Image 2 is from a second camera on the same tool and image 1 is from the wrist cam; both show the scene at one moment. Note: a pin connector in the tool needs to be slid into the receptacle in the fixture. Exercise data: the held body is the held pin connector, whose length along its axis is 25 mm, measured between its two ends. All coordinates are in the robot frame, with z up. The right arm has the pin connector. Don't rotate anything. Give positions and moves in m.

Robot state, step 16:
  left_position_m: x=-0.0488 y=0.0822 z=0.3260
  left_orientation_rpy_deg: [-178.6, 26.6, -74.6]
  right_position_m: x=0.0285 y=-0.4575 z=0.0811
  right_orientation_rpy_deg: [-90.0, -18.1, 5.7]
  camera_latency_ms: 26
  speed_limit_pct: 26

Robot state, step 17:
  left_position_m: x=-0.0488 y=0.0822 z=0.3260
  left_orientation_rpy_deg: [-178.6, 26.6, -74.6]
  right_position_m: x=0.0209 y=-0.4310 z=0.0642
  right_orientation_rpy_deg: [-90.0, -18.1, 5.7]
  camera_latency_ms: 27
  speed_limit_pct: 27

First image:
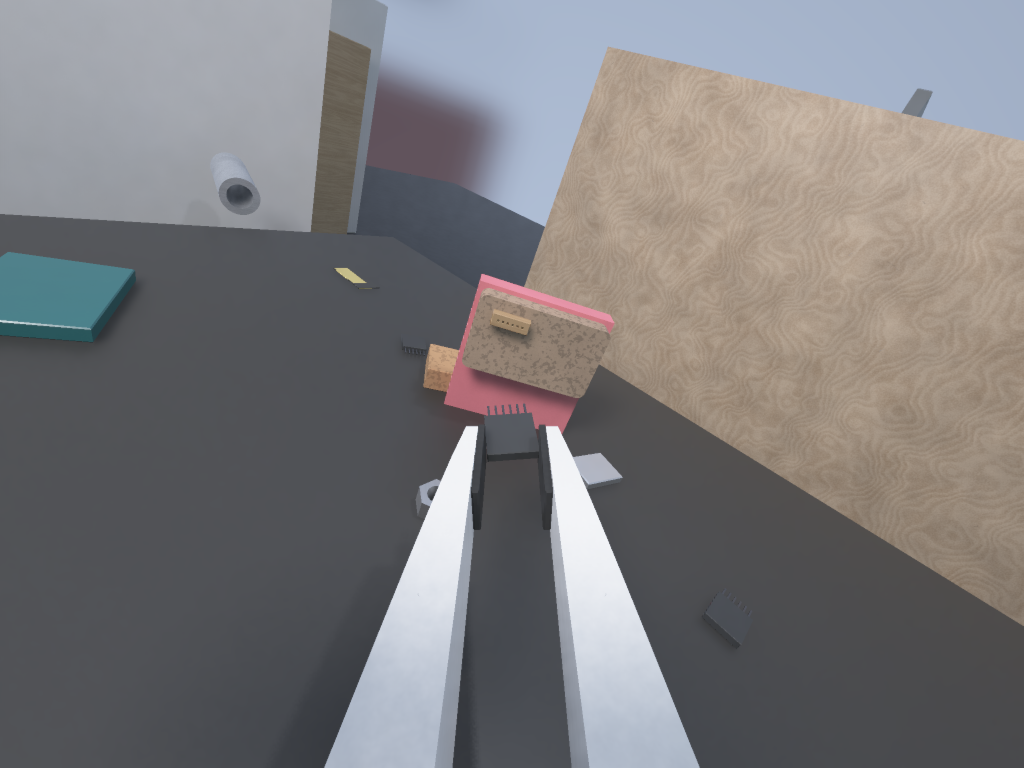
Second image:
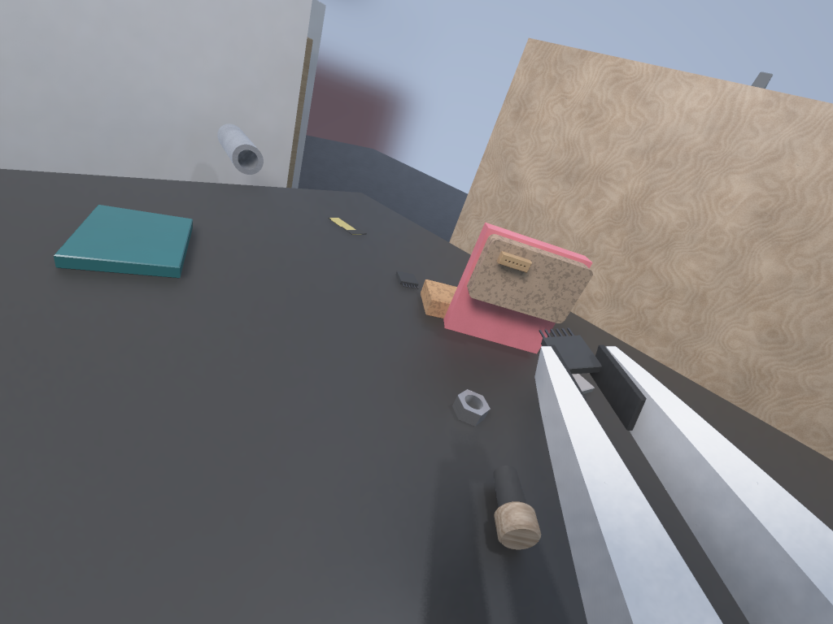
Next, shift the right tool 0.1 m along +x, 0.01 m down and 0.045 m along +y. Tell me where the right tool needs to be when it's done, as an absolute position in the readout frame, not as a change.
x=0.1209 y=-0.3860 z=0.0542
